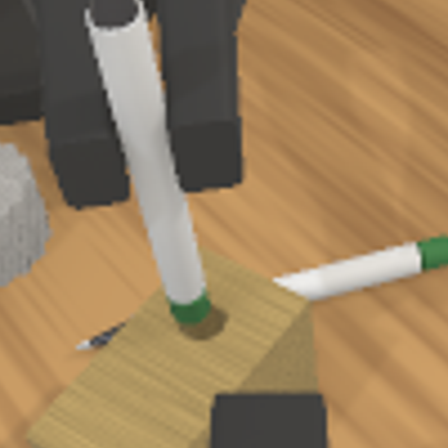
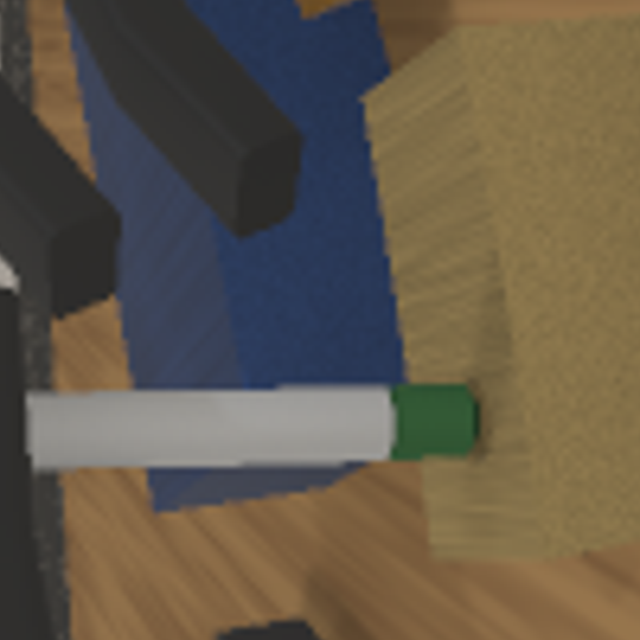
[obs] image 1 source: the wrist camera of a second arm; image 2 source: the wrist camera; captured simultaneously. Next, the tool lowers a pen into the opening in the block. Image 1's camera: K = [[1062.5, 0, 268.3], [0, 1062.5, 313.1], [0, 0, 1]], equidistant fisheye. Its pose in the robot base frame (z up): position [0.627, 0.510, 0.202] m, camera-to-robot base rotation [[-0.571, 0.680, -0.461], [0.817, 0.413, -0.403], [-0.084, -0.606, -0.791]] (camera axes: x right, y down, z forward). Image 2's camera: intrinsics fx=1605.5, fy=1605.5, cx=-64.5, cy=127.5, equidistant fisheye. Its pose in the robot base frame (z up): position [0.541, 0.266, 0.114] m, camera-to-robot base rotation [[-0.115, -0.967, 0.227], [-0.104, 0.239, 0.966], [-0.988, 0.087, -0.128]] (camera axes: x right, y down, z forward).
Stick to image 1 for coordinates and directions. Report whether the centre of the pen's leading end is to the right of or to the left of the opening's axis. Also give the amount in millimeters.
Left, 1.6 mm
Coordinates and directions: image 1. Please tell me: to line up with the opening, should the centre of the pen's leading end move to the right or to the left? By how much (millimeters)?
Right, 1.6 mm
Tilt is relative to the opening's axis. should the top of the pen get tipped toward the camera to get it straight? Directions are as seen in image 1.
no
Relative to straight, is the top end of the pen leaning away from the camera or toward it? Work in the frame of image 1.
It leans 9 degrees toward the camera.
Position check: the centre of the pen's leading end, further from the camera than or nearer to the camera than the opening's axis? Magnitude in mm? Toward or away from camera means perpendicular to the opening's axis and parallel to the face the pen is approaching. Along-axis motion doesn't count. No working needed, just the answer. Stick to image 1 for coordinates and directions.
Further, 1.9 mm
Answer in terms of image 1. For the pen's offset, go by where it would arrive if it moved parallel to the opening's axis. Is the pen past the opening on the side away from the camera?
Yes
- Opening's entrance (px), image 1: (202, 319)
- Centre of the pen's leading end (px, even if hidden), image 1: (191, 310)
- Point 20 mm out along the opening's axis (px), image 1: (187, 251)
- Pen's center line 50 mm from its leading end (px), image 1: (149, 150)
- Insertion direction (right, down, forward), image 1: [0.08, 0.61, 0.79]
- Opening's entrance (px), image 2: (470, 419)
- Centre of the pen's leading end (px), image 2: (471, 419)
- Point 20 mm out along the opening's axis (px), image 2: (289, 447)
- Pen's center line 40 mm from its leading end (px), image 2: (79, 430)
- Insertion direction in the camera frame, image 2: [0.99, -0.09, 0.13]
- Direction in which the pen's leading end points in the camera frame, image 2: [1.00, 0.00, 0.00]
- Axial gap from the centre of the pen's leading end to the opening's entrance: 1.1 mm
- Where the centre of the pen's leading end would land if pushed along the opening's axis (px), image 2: (480, 418)
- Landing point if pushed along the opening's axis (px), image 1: (192, 313)
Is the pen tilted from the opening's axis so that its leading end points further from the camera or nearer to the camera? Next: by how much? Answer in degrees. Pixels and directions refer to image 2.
Nearer, 6°
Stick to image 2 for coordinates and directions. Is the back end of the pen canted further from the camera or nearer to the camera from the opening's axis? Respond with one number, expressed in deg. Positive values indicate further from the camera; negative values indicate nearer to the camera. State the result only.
6
